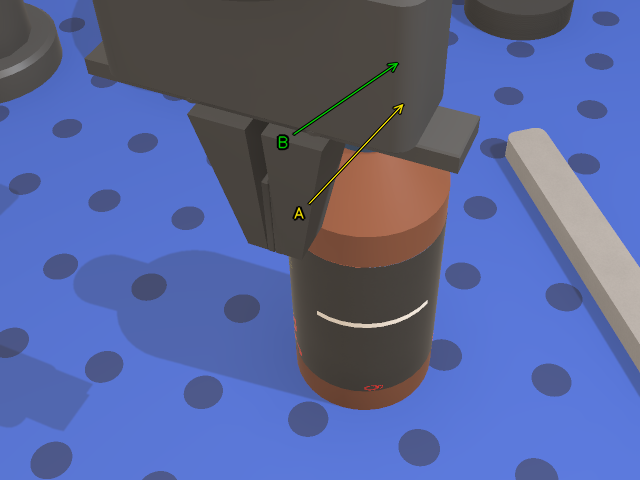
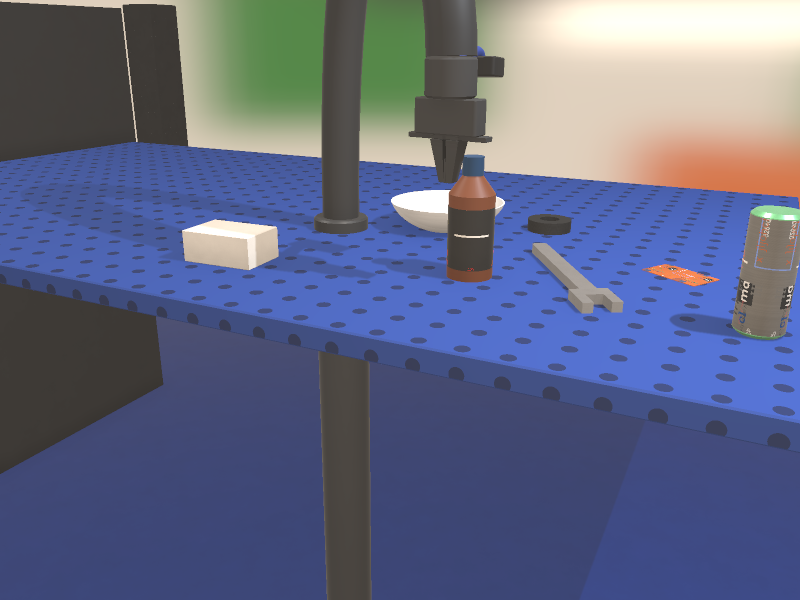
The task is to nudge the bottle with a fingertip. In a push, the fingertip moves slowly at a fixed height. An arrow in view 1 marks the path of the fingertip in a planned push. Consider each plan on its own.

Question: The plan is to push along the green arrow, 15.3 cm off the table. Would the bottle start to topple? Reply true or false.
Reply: true

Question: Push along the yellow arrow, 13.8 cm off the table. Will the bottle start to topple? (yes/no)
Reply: yes
